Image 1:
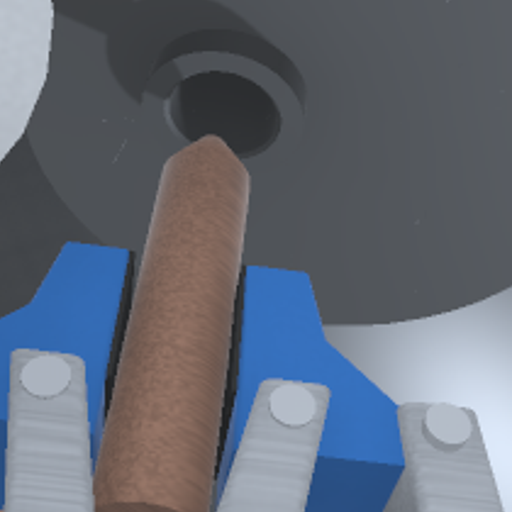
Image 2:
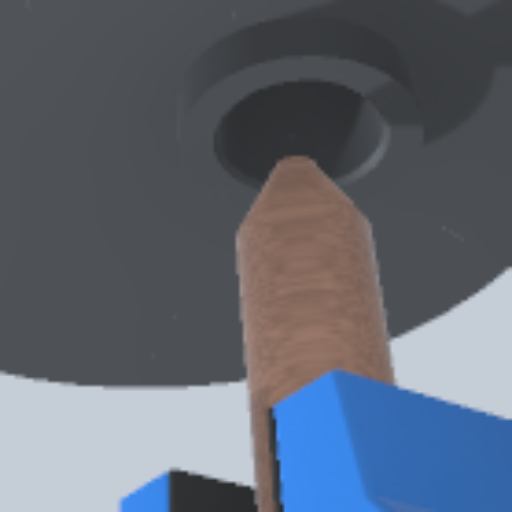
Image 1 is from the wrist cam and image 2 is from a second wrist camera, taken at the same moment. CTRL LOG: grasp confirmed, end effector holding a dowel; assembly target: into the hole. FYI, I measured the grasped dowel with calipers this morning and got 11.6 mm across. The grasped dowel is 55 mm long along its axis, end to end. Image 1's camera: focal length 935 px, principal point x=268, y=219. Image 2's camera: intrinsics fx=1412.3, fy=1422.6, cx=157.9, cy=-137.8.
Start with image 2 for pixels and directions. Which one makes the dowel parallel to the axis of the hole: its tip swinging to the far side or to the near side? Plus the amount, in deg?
4 degrees to the far side

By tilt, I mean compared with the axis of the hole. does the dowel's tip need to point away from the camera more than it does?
yes

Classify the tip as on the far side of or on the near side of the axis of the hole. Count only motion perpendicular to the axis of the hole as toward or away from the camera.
Near side

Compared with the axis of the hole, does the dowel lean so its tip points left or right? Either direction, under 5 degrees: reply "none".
none
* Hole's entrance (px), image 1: x=222, y=117
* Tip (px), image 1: x=212, y=145
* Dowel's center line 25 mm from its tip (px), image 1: x=187, y=285
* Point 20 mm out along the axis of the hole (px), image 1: x=195, y=225
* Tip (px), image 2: x=295, y=167
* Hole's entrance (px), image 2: x=301, y=140
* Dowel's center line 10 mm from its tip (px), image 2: x=307, y=268
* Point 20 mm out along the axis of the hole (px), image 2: x=324, y=334
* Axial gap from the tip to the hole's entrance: 4.2 mm
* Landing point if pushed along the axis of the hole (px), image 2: x=291, y=130
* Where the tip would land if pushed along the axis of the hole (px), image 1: x=217, y=124
